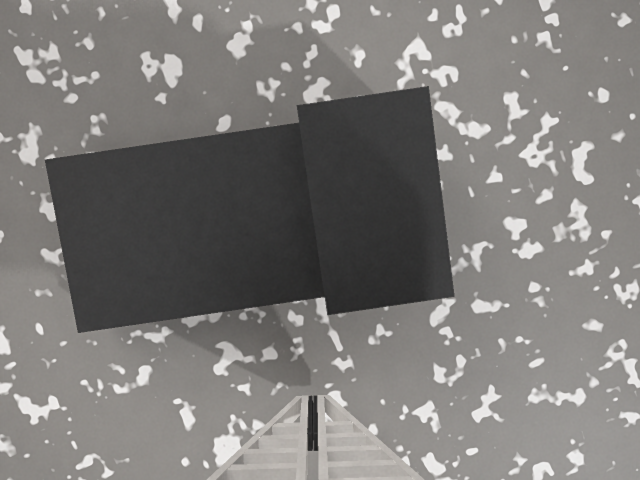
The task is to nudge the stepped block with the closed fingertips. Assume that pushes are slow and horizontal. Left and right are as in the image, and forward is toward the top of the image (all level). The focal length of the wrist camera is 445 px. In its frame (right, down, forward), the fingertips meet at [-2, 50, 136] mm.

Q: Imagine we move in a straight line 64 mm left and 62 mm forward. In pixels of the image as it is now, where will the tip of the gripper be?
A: [93, 198]

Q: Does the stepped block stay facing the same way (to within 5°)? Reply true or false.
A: false
